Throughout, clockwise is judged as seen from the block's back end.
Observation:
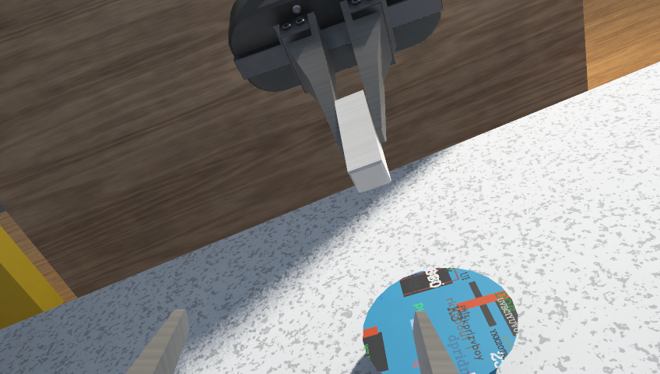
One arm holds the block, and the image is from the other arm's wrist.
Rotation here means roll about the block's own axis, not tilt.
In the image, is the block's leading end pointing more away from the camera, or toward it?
Toward

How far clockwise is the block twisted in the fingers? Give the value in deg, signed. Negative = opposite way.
3.9
